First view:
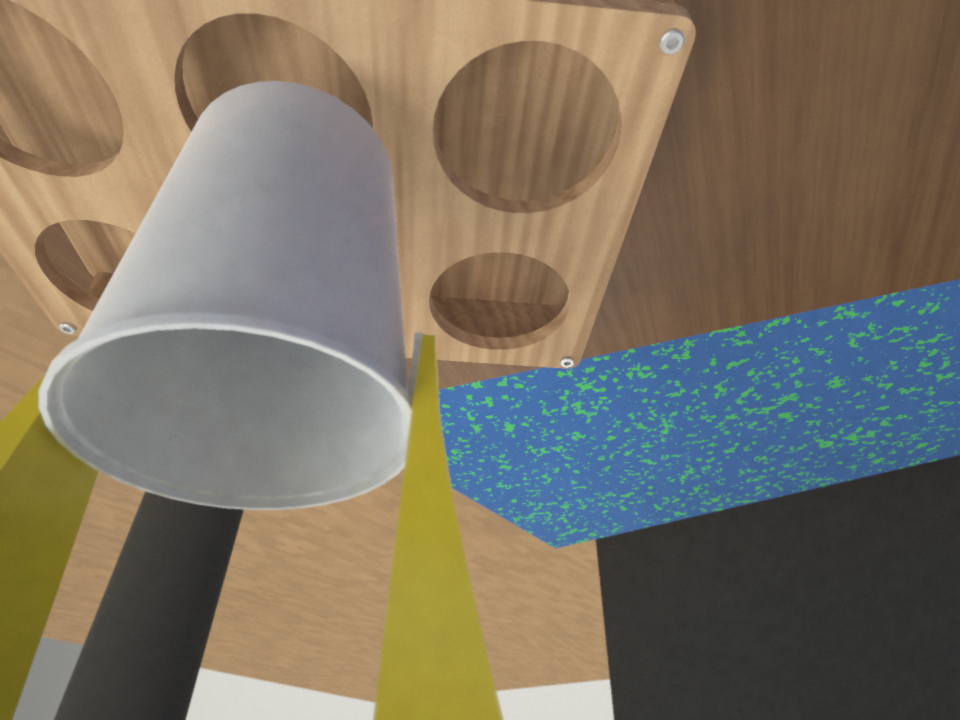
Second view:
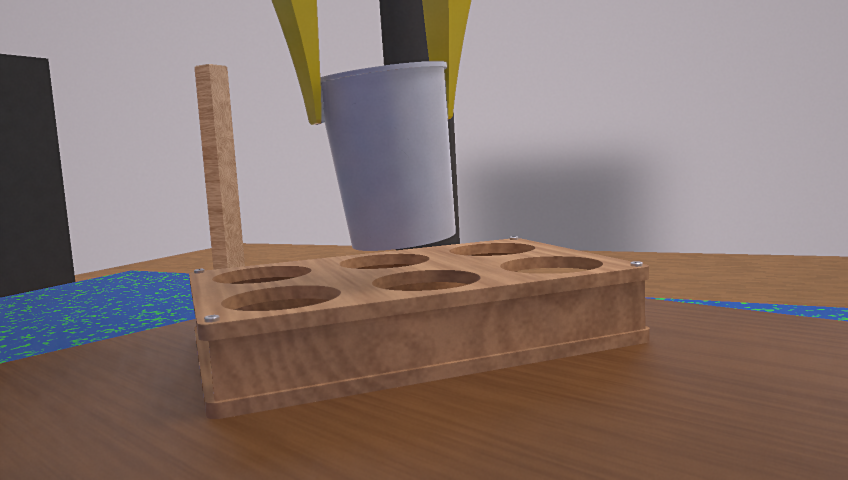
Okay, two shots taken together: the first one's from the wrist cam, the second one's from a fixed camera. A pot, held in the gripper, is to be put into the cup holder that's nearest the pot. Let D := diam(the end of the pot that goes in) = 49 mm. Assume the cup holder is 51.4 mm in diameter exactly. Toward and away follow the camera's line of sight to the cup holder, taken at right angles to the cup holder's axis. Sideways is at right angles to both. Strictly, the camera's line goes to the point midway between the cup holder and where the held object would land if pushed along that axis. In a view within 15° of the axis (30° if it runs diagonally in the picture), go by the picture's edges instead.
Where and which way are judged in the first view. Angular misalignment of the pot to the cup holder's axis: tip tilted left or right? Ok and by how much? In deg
5 deg left
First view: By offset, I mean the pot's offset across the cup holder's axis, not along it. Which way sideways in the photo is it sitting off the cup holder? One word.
right
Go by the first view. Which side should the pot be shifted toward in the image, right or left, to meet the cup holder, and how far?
Left, 9.5 mm
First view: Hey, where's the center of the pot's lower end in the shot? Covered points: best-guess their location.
(295, 175)
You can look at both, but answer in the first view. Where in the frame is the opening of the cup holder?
(276, 115)
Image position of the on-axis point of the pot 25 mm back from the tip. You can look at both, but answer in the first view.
(283, 241)
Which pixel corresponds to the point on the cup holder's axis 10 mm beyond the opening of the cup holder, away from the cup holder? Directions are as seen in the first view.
(267, 136)
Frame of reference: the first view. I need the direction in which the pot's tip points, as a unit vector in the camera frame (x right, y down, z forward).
[-0.07, -0.79, 0.61]
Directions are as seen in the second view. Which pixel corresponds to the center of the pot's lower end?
(404, 239)
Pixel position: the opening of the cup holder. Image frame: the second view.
(426, 279)
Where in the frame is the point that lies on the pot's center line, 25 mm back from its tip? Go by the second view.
(396, 186)
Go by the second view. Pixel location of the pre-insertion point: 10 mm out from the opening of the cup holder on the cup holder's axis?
(425, 258)
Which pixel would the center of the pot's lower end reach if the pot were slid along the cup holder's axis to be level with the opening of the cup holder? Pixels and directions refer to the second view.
(406, 280)
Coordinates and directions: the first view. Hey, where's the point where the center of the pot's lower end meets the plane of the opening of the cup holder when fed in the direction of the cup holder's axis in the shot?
(311, 133)
